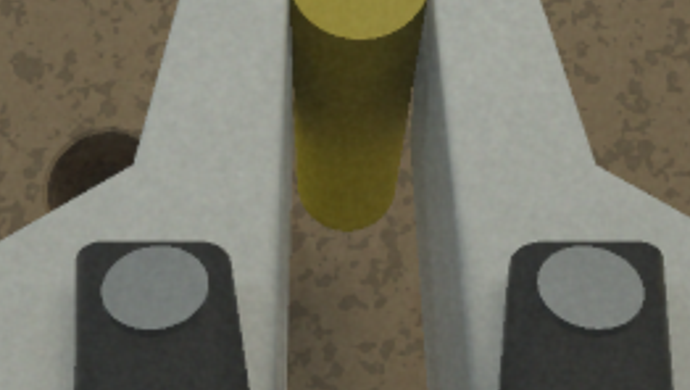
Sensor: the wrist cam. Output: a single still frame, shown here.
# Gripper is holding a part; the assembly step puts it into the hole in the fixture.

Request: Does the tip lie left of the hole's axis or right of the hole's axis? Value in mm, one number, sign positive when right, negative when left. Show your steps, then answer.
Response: Tip at (346, 182), hole at (105, 186)
Gap along the axis ≈ 3.4 mm
Pushed straight in, it lands at (346, 194)
Its miss has a component of 233.5 px right
Scale that way ≈ 11.35 px/mm
Offset = 233.5 / 11.35 = 20.6 mm
So: +20.6
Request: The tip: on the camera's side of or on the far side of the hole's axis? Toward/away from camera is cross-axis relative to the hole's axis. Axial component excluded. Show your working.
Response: Tip at (346, 182), hole at (105, 186)
Gap along the axis ≈ 3.4 mm
Pushed straight in, it lands at (346, 194)
Its miss has a component of 64.2 px towards the camera
Scale that way ≈ 10.89 px/mm
Offset = 64.2 / 10.89 = 5.9 mm
So: Camera's side
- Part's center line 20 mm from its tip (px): (351, 101)
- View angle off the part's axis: 17 degrees
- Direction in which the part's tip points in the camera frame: [-0.02, 0.46, 0.89]
